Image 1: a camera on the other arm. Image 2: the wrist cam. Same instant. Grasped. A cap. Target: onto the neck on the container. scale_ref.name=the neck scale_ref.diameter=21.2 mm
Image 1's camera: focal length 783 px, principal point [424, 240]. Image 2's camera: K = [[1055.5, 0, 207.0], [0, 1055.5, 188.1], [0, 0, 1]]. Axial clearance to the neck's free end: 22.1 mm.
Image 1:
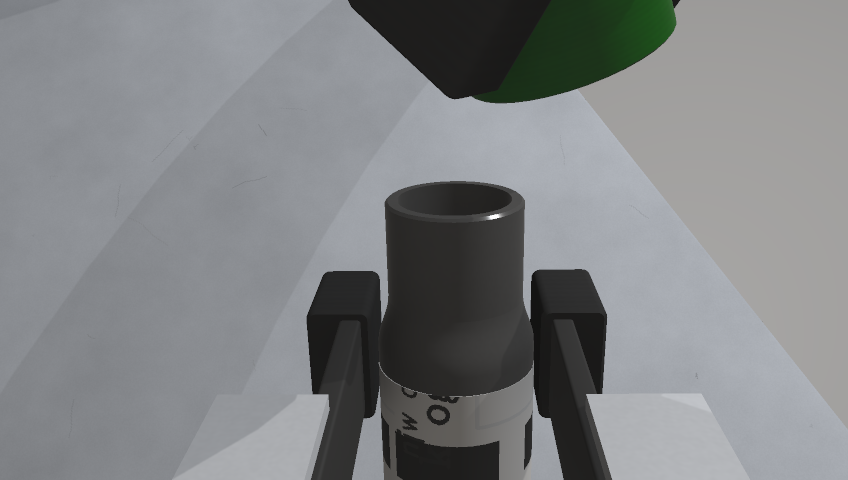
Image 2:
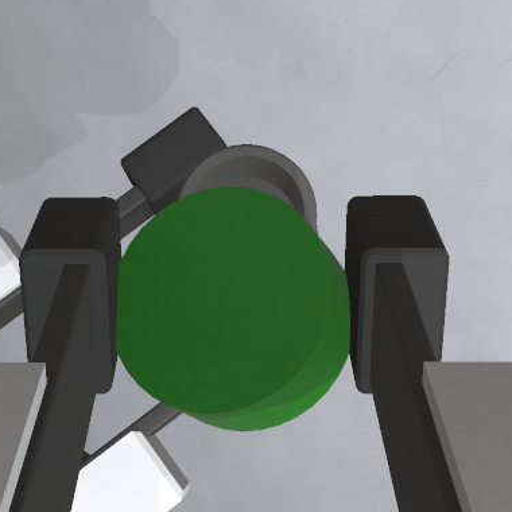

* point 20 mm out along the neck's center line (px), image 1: [453, 63]
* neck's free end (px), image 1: [454, 198]
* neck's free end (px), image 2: [246, 211]
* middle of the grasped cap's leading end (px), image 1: [567, 54]
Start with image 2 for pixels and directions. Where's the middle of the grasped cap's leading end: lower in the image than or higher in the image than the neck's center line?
lower
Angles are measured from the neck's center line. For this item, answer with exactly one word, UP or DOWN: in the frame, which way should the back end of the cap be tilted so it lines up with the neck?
DOWN
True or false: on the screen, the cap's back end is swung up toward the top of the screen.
True
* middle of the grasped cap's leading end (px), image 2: [249, 322]
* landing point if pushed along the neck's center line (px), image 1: [561, 219]
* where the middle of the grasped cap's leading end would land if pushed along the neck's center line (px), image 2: [247, 334]
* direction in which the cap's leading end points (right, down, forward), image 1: [0.36, 0.82, 0.44]
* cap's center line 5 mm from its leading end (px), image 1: [556, 17]
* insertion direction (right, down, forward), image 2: [0.03, 0.21, 0.98]
